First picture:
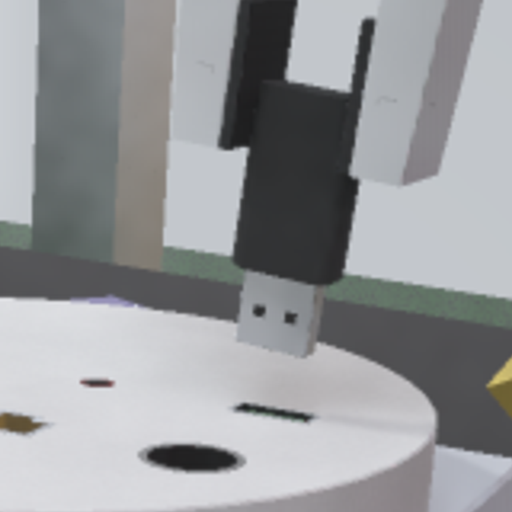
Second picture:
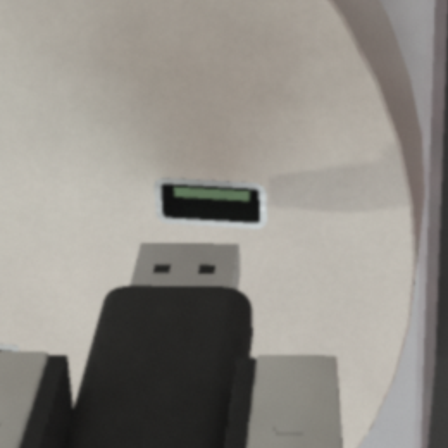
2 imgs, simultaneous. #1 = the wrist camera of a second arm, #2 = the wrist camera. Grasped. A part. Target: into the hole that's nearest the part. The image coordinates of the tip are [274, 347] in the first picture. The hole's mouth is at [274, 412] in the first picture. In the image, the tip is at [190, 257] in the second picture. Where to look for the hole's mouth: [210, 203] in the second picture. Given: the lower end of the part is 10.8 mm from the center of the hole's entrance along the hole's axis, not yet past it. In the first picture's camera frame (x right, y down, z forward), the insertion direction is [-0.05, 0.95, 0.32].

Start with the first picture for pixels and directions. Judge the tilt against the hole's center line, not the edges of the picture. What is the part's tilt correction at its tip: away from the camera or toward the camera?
The tip needs 2° toward the camera.
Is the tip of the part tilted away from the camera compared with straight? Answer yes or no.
yes
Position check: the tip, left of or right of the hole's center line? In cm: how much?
0.07 cm left
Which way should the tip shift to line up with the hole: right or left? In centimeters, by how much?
0.07 cm right
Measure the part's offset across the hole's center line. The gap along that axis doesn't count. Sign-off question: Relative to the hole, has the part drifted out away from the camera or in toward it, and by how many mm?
In toward the camera, 0.8 mm
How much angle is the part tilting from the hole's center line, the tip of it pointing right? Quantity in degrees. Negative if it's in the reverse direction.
-5
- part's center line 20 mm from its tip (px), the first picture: [294, 221]
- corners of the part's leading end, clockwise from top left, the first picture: [234, 341], [245, 336], [314, 353], [304, 358]
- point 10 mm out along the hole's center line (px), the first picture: [278, 351]
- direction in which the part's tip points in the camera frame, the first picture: [-0.13, 0.92, 0.36]
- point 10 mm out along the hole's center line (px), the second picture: [195, 247]
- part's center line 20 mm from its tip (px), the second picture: [170, 361]
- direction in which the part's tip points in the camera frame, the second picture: [0.02, -0.48, 0.88]
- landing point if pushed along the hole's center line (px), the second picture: [207, 209]
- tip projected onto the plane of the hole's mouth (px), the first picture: [269, 413]
